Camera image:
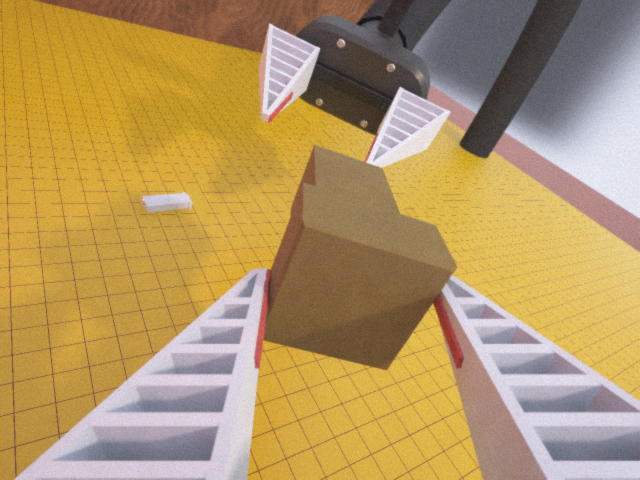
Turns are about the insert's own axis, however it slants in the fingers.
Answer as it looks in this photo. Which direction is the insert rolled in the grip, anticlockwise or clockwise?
clockwise
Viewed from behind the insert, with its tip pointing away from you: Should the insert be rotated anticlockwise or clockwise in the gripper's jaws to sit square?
anticlockwise
